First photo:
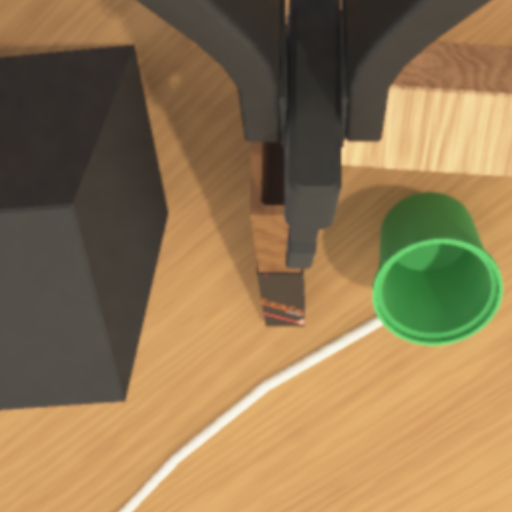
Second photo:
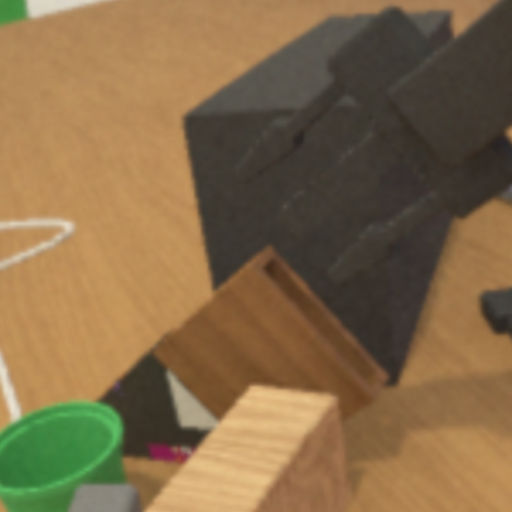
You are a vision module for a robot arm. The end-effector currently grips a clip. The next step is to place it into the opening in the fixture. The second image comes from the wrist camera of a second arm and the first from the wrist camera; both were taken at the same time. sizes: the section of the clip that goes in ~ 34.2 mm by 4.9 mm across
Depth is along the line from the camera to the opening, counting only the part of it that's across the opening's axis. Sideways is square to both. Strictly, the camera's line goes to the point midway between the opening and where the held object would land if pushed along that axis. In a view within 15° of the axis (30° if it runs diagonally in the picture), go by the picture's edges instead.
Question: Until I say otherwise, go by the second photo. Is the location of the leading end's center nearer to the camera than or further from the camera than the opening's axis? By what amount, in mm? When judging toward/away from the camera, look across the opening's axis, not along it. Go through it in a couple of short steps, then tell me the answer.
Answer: The second photo: leading end at (291,223), opening at (322,322)
The first photo: leading end at (299,193), opening at (275,128)
Let g be the gap along the axis, d the offset away from the second photo's camera, and s the offset downward in the second photo
s ≈ -20.2 mm
In the second photo it looks 6.8 mm out along the axis: 0.83 g + 0.56 d + 0.04 s = 6.8
In the first photo it looks 3.5 mm across the axis (right is positive): -0.98 d + 0.2 s = 3.5
Solving: g = 14.4 mm, d = -7.7 mm
Answer: 7.7 mm nearer

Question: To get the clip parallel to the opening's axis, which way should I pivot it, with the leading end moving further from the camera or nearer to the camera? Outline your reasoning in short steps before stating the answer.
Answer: If it were straight, the clip would be seen about 58° from end-on
It's seen about 55° from end-on
Its tail end leans 58 - 55 = 3° nearer to the camera, so its leading end points further from the camera
Answer: nearer

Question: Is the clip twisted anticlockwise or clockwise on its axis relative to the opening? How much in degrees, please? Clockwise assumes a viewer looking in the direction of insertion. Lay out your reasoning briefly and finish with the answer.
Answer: Across its leading end, its midline runs from (239,166) to (342,279)
Matched to the opening, that would run from (239,166) to (342,279)
So it's rolled about 0°
Answer: 0°

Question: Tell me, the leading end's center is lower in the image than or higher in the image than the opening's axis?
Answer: higher
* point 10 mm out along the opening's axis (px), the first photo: (274,106)
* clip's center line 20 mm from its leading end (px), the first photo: (305,148)
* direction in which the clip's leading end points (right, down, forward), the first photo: [-0.06, 0.29, 0.95]
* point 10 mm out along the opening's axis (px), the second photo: (354,299)
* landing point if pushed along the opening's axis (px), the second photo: (246,261)
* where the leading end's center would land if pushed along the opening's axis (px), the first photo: (299,220)

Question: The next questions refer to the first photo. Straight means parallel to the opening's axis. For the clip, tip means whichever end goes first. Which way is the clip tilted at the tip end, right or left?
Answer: Left

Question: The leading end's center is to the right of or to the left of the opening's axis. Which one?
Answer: right
